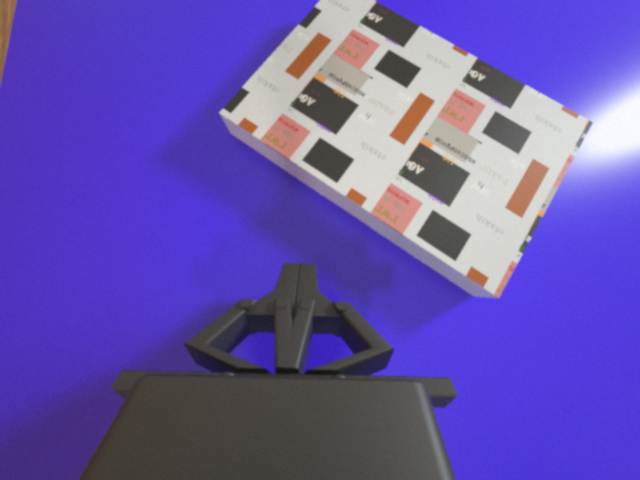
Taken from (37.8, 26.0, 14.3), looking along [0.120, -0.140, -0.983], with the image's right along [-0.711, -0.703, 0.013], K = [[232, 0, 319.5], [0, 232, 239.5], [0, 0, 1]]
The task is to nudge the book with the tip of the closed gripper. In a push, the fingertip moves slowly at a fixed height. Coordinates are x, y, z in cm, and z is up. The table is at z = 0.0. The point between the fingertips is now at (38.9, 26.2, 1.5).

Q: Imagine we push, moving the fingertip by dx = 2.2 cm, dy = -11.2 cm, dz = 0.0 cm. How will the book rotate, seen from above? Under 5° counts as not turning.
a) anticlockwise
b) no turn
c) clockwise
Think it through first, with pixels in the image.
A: The push goes from (299, 272) to (403, 119).
In the image, it goes mostly up.
The center of mass is at (401, 128). Projected to the push's height, it's at (404, 123).
The push's line passes through the center of mass.
Pushing up, through the center of mass, slides it with almost no turn.
Answer: b

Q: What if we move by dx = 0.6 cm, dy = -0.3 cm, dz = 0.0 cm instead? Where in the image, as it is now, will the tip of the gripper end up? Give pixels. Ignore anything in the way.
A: (296, 260)

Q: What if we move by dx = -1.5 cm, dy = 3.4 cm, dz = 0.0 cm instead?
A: (272, 338)

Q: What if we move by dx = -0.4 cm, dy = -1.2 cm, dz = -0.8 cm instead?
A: (320, 263)

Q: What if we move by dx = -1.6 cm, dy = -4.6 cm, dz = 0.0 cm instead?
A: (376, 233)
